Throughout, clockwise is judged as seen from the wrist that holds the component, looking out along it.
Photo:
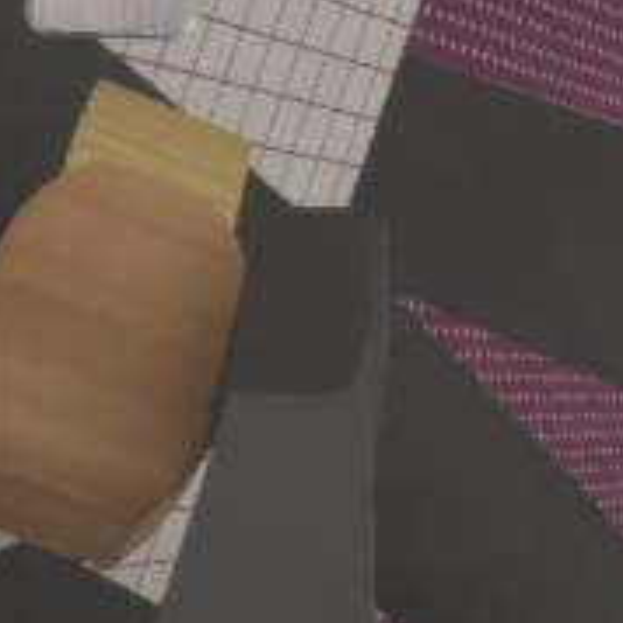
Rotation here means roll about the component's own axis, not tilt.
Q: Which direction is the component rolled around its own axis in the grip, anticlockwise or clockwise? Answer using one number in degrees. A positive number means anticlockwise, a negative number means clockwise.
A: -27
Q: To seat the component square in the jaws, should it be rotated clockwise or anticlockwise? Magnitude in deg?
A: Anticlockwise, 27°
